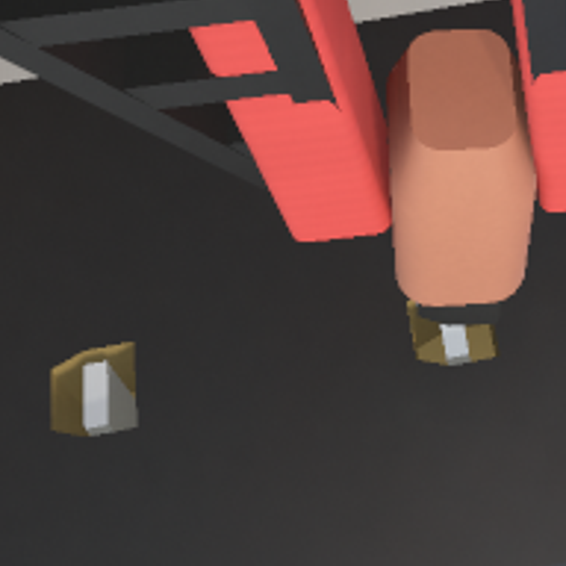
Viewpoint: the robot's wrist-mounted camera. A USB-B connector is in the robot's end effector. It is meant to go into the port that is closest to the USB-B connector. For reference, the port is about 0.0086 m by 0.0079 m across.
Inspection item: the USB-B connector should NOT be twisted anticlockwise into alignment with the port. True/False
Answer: False

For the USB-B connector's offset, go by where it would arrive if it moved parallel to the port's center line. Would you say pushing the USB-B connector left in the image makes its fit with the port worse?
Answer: No

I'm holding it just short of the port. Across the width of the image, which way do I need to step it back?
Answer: To the left.

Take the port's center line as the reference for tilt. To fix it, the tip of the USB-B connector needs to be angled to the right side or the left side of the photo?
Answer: It needs to be angled to the right side.

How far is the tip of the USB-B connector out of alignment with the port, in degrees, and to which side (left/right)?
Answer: 4.2 degrees, left

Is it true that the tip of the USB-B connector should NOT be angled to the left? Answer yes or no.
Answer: yes
